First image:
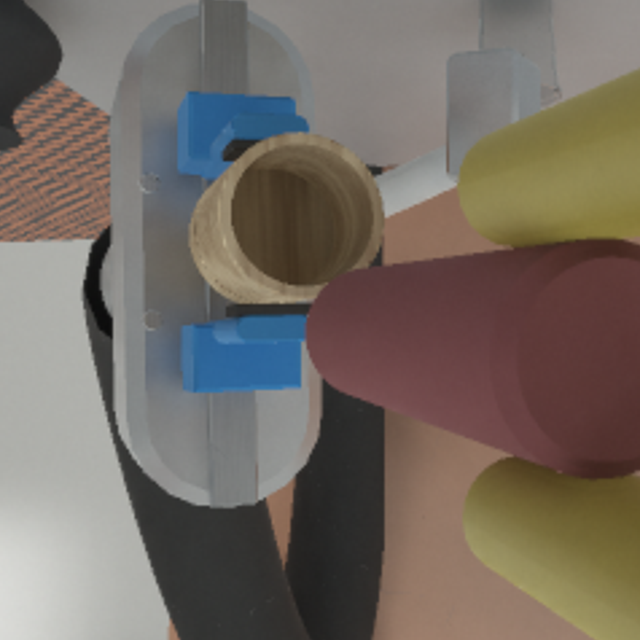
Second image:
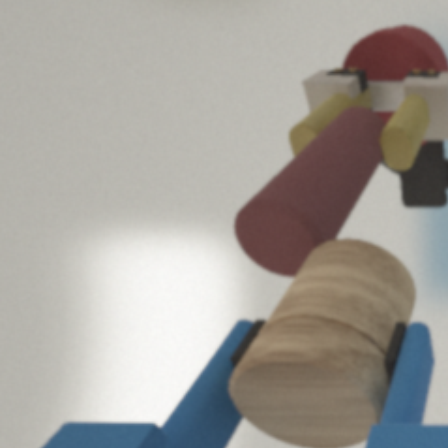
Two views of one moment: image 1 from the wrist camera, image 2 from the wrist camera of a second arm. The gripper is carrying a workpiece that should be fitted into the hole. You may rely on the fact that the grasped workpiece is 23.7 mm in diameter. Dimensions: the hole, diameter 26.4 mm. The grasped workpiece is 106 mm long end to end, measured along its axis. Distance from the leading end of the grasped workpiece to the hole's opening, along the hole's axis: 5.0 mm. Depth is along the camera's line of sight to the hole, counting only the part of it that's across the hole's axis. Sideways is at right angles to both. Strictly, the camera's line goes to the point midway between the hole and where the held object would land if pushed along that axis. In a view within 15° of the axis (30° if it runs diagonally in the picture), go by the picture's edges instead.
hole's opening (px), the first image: [303, 215]
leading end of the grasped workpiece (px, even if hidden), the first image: [368, 332]
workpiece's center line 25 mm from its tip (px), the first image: [401, 336]
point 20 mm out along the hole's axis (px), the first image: [328, 202]
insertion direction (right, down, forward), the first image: [-0.40, 0.03, 0.92]
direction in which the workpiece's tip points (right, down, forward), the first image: [-0.36, 0.00, 0.93]
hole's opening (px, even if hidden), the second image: [361, 286]
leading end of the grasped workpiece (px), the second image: [277, 244]
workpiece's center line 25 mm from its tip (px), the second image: [306, 207]
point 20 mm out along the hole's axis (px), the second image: [377, 250]
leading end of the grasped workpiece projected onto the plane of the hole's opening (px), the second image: [270, 253]
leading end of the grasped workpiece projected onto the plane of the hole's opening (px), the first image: [361, 332]

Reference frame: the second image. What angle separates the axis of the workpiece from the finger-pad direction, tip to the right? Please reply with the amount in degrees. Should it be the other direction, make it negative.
0.0

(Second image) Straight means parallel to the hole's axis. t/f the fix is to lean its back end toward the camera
true

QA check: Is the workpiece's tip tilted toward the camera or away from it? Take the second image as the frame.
The tip is tilted 3.2° toward the camera.

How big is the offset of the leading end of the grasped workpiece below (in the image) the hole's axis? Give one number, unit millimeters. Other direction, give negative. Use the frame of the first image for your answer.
22
